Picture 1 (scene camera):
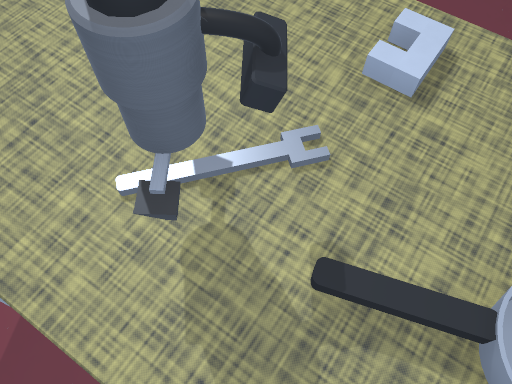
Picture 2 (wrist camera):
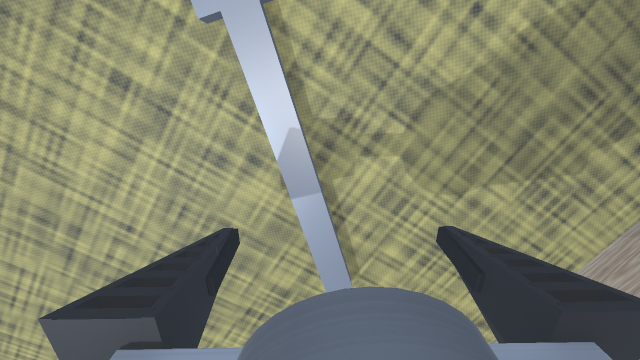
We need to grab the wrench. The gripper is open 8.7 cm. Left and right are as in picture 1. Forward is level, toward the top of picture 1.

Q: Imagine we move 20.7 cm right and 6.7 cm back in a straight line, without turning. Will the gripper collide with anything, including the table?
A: Yes
